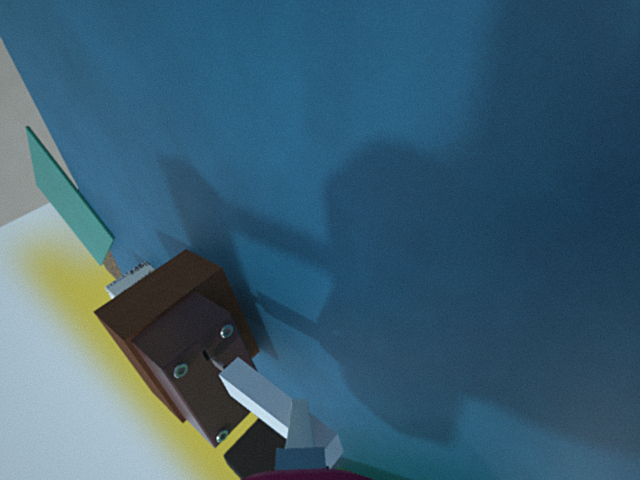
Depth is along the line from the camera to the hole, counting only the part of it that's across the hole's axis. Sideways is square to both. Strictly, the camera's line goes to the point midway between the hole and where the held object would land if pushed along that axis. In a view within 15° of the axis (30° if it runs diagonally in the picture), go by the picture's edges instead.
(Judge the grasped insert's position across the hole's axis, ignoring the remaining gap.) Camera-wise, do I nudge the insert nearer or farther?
nearer

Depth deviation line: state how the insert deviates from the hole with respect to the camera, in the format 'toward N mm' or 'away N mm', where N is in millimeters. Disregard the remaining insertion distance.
away 2.9 mm

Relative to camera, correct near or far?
Near

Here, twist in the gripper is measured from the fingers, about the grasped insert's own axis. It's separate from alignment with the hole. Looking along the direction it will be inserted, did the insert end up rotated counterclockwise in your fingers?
Yes
